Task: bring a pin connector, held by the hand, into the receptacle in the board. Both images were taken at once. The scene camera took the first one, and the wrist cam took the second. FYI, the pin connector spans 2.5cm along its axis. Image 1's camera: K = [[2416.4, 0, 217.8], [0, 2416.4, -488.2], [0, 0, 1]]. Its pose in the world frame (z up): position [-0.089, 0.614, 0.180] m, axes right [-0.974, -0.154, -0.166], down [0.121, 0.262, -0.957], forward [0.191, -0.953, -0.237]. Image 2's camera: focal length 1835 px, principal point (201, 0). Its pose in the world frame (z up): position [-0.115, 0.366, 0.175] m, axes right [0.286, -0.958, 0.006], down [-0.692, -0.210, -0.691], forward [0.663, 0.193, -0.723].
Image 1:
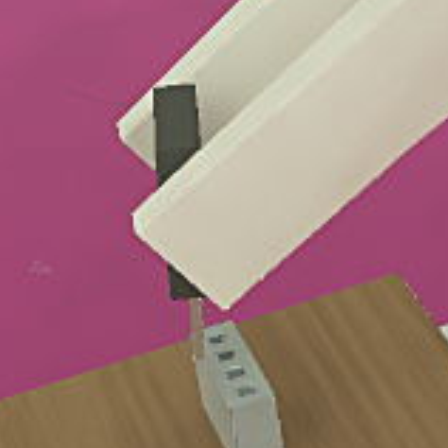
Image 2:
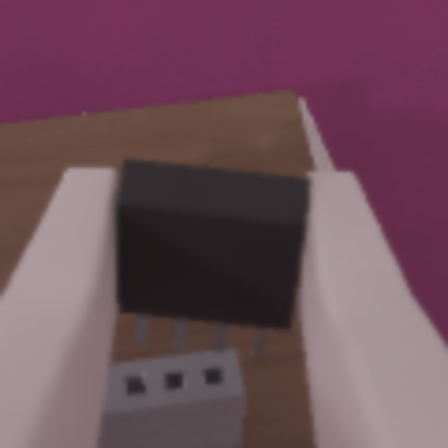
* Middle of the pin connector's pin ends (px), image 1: (199, 330)
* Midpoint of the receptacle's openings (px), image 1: (230, 363)
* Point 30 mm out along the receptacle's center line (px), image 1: (182, 107)
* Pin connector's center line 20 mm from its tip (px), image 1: (179, 156)
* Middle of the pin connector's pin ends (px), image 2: (200, 345)
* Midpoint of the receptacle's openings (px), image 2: (155, 382)
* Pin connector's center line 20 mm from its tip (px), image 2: (211, 223)
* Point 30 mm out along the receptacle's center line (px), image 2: (150, 171)
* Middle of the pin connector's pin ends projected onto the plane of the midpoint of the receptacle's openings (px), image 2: (199, 358)
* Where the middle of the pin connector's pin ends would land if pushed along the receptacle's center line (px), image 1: (202, 348)
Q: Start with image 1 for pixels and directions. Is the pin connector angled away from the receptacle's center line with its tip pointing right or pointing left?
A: Left
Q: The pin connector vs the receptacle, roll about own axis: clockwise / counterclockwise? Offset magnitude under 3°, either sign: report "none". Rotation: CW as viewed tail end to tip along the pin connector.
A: Clockwise
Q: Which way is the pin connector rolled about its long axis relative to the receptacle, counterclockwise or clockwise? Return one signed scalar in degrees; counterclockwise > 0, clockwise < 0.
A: -14
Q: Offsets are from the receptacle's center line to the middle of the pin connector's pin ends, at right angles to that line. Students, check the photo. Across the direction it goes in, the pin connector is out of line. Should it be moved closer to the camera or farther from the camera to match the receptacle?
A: Closer
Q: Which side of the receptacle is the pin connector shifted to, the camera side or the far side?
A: The far side, 4 mm.
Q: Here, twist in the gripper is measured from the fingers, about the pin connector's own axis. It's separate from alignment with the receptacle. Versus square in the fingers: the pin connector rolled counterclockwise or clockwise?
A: Clockwise
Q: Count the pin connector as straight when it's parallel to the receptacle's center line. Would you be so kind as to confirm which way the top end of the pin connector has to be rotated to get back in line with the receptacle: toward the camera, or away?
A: Toward
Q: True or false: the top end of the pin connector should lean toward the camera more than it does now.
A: True
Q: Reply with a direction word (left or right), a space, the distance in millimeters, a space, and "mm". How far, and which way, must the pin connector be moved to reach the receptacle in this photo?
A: right 3 mm
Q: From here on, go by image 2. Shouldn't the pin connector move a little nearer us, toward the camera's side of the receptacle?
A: Yes
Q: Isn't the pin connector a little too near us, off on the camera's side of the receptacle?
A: No
